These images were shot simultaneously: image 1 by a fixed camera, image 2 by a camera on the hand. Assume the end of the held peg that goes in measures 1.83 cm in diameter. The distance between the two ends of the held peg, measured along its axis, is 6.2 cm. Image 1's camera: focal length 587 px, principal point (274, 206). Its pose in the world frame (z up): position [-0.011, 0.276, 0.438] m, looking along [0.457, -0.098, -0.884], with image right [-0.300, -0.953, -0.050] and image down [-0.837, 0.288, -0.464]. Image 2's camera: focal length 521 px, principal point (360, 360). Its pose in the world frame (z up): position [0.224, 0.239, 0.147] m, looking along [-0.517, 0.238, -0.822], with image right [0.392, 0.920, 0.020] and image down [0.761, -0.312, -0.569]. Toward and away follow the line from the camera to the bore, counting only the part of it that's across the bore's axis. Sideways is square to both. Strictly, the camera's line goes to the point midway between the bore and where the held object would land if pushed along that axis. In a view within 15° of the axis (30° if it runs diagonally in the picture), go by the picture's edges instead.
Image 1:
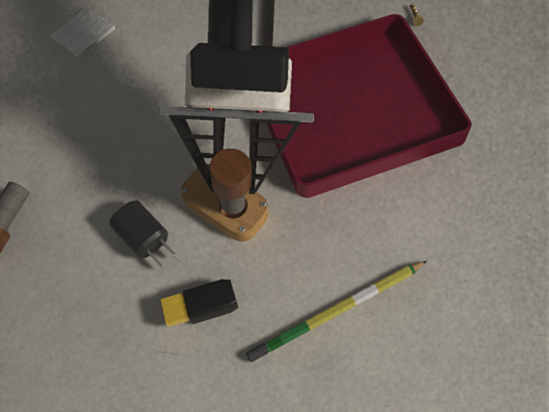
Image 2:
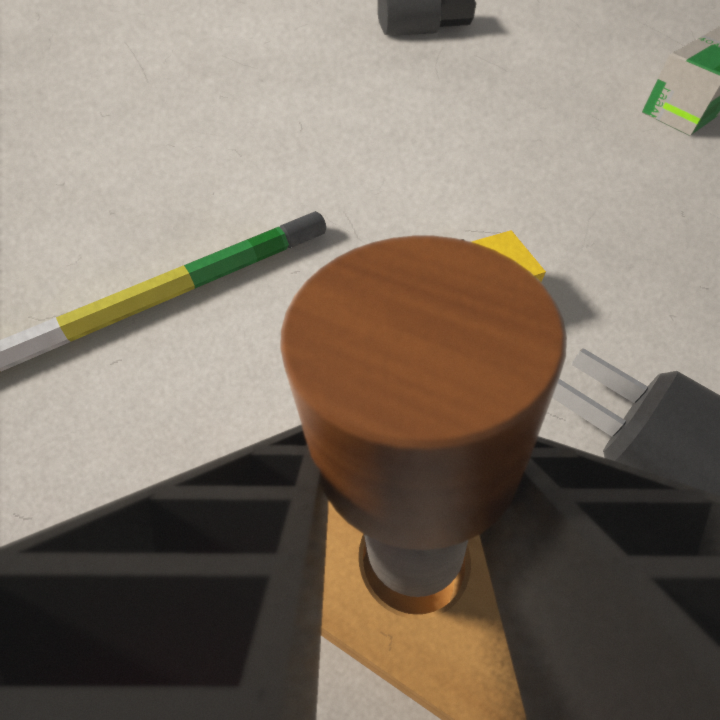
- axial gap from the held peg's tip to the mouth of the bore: 5.7 mm
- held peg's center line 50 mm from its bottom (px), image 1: (231, 174)
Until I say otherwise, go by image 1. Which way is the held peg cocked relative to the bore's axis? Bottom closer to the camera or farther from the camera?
farther
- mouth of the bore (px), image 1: (233, 205)
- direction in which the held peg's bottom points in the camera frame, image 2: [0.08, 0.63, 0.77]
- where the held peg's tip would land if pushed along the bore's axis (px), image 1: (233, 206)
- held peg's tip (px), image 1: (233, 203)
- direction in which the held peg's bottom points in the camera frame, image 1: [-0.04, 0.39, 0.92]
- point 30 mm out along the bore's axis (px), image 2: (435, 505)
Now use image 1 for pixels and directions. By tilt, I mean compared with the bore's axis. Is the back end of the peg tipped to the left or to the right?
right
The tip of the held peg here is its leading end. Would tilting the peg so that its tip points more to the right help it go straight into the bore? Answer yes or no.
yes
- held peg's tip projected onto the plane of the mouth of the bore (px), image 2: (412, 553)
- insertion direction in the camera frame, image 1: [0.05, 0.46, 0.88]
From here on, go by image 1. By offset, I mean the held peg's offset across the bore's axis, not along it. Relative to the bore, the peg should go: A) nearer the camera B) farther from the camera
B
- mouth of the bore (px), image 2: (414, 557)
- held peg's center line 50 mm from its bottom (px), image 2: (418, 393)
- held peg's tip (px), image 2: (415, 545)
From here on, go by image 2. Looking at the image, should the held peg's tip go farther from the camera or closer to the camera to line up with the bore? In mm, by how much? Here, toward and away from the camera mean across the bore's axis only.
closer, 0.4 mm
